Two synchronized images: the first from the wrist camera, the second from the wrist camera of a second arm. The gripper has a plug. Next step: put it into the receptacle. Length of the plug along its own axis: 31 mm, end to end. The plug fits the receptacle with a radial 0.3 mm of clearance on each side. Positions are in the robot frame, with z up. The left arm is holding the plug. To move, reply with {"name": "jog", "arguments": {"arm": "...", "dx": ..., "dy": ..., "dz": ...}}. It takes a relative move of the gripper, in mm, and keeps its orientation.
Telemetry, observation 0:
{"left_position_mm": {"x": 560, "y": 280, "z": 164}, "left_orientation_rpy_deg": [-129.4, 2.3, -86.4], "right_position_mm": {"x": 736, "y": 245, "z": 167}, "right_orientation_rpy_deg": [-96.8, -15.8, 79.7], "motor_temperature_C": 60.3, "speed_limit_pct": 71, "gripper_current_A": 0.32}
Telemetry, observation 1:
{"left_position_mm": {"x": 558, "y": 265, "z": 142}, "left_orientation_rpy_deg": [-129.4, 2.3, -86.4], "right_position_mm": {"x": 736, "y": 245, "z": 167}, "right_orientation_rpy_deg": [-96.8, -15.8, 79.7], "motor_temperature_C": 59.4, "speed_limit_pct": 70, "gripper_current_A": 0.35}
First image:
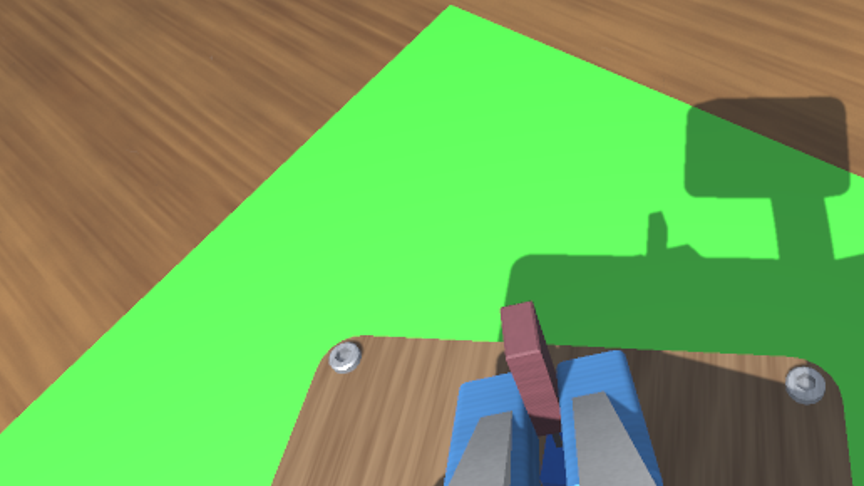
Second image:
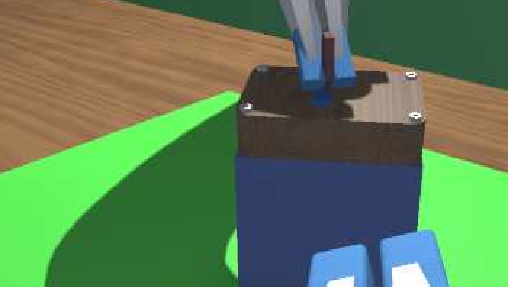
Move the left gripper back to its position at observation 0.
{"name": "jog", "arguments": {"arm": "left", "dx": 2, "dy": 15, "dz": 22}}
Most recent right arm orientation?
[-96.8, -15.8, 79.7]
